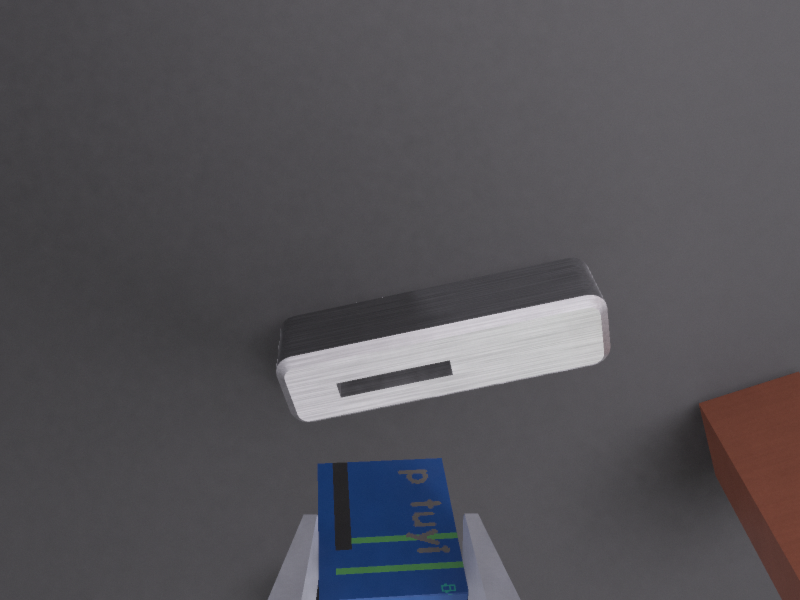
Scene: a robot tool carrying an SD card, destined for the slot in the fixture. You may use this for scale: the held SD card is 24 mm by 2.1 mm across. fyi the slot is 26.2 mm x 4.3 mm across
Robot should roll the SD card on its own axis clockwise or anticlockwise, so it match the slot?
anticlockwise
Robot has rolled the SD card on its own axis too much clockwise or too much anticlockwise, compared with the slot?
clockwise
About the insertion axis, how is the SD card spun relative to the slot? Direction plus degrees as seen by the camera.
CW 14°
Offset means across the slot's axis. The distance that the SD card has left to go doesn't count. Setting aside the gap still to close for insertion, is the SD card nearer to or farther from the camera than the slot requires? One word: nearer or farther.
nearer
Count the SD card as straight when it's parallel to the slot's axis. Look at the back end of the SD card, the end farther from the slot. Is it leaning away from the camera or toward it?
Toward it
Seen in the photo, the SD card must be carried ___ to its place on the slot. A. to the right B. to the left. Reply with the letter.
A
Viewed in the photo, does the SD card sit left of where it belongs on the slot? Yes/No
Yes
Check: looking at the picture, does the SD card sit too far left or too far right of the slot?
Too far left
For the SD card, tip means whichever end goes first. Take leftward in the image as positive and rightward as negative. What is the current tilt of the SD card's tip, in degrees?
2°
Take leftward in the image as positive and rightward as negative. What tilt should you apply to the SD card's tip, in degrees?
-2°
